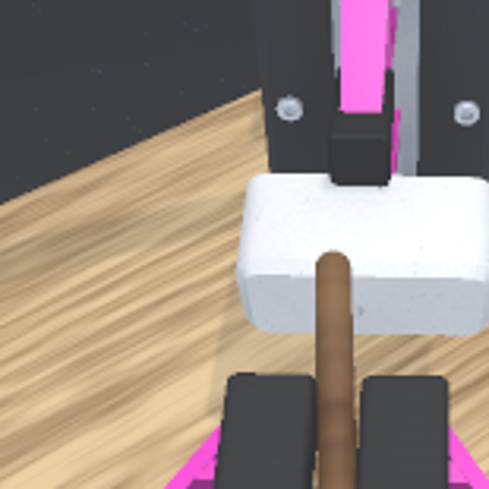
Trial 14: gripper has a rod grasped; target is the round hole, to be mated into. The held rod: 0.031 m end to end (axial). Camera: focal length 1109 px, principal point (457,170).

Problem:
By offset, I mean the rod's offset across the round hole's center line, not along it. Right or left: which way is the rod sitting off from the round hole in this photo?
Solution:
left
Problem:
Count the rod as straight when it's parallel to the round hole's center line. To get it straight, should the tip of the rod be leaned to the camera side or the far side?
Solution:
Lean it 4.5° to the far side.
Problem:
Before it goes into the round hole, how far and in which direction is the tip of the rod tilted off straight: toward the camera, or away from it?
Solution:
4.5° toward the camera
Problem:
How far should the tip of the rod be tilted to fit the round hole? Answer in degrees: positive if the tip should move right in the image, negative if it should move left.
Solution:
+4.9°
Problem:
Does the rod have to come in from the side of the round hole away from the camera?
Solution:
No
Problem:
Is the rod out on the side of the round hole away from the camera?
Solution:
No
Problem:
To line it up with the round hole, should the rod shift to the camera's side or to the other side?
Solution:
the other side
